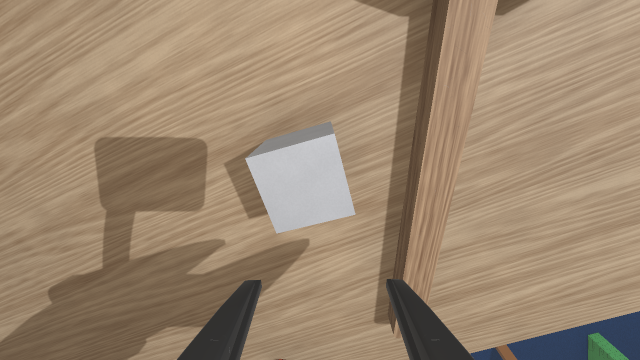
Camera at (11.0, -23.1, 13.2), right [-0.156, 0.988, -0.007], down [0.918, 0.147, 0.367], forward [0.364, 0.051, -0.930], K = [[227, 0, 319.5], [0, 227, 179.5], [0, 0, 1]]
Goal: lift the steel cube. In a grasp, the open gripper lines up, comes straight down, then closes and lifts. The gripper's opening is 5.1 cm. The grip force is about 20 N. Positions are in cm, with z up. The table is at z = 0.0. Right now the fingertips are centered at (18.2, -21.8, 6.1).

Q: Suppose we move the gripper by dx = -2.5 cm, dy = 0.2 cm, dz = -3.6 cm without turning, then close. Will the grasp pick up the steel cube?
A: No.
